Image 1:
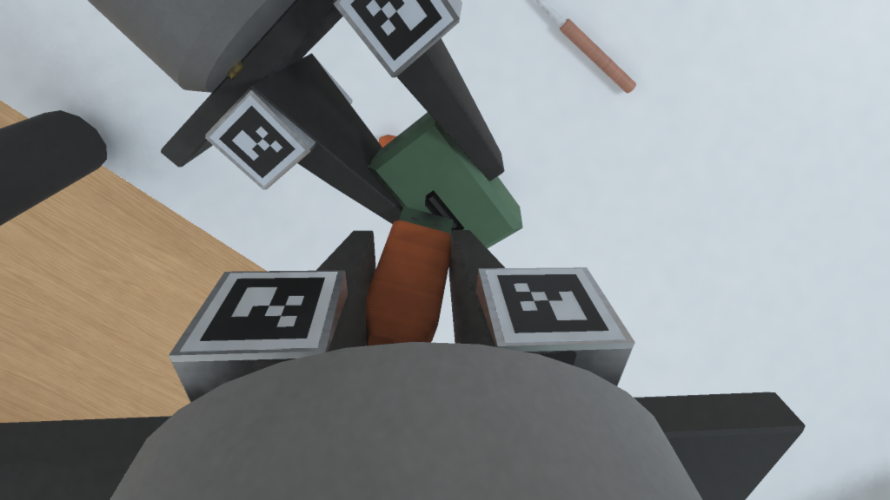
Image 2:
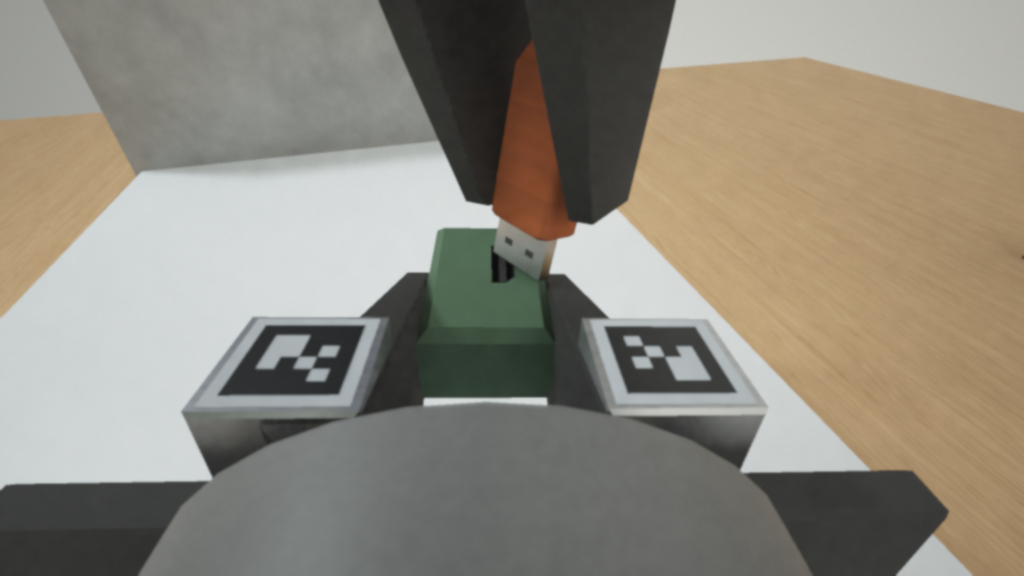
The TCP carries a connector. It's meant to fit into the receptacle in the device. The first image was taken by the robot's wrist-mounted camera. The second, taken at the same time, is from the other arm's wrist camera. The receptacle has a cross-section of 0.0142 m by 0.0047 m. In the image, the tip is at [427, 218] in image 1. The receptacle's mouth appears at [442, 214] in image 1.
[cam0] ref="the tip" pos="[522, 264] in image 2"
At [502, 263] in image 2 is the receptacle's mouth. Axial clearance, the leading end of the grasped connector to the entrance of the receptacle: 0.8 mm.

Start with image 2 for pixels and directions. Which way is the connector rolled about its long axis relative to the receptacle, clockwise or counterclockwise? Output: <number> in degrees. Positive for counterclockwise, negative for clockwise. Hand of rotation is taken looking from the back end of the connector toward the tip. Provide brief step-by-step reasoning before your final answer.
Across its tip, its midline runs from [501, 250] to [546, 280]
Matched to the receptacle, that would run from [520, 250] to [525, 280]
So it's rolled about 38° counterclockwise
So: 38

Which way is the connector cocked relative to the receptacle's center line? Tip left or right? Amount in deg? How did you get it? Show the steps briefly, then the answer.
Tip at [522, 264]
20 mm back along its center line: [543, 168]
If it were straight, that would be at [528, 171]
The difference has a component of 14.9 px right
At about 5.48 px/mm, that's 14.9 / 5.48 = 2.7 mm
Its back end leans asin(2.7 / 20) = 8° that way, so its tip points left
So: Left, 8 degrees

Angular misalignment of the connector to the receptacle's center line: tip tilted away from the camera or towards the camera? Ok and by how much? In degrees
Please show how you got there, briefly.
If it were straight, the connector would be seen about 57° from end-on
It's seen about 65° from end-on
Its back end leans 65 - 57 = 8° away from the camera, so its tip points towards the camera
So: Towards, 8 degrees

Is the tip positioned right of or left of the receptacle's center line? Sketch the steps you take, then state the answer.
Tip at [522, 264], receptacle at [502, 263]
Gap along the axis ≈ 0.8 mm
Pushed straight in, it lands at [522, 267]
Its miss has a component of 20.4 px right
Scale that way ≈ 4.82 px/mm
Offset = 20.4 / 4.82 = 4.2 mm
So: Right

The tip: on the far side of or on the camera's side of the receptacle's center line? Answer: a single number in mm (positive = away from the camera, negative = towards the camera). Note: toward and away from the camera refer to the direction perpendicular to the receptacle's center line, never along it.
-1.4

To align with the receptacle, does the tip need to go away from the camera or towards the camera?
Away
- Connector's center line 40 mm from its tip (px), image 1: [394, 337]
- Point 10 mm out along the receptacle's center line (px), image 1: [438, 231]
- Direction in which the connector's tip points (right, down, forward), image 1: [0.13, -0.67, 0.73]
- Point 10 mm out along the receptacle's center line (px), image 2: [503, 220]
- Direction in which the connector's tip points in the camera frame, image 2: [-0.18, 0.87, 0.47]
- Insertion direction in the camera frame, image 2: [-0.04, 0.81, 0.59]
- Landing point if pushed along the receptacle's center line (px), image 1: [427, 217]

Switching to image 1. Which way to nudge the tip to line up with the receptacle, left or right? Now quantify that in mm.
Right, 3.9 mm

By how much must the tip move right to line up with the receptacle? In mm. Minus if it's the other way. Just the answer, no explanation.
3.9
